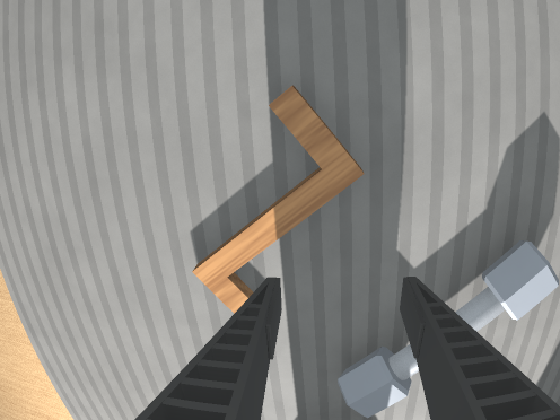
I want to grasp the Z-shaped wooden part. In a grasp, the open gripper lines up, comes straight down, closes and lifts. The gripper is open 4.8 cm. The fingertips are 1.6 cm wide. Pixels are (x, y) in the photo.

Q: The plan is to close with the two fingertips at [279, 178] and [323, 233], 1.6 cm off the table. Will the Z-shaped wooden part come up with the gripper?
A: No
